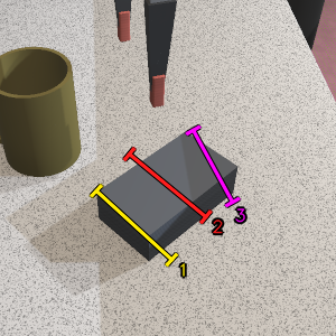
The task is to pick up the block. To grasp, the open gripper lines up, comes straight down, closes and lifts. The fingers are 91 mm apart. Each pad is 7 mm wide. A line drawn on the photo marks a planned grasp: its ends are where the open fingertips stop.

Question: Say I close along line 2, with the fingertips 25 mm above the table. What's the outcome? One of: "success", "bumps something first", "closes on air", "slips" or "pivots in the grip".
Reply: success
